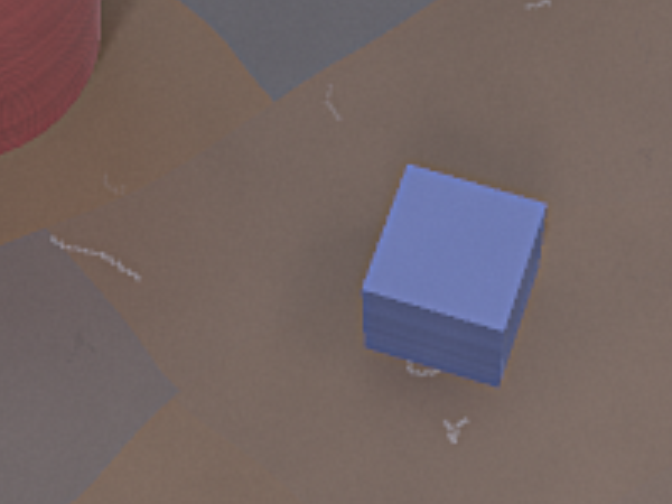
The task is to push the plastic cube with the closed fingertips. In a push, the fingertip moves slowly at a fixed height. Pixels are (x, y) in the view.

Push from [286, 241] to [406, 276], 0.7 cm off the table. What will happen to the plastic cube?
It slides along with almost no turn.

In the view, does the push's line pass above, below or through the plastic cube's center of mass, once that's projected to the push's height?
Through it
